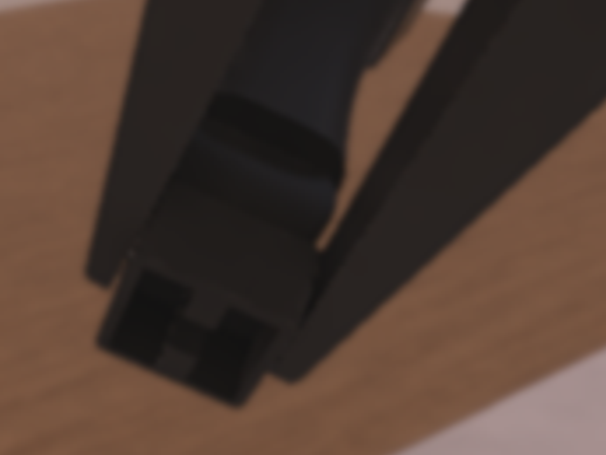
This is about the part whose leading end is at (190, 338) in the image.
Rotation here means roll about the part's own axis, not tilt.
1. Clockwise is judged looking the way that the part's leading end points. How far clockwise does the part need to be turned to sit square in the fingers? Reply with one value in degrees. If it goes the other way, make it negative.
-5
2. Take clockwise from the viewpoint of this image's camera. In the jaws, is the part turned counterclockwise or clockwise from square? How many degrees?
counterclockwise, 5°
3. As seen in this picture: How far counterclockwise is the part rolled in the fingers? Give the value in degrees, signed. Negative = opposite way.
5
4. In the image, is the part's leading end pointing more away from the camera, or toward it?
toward
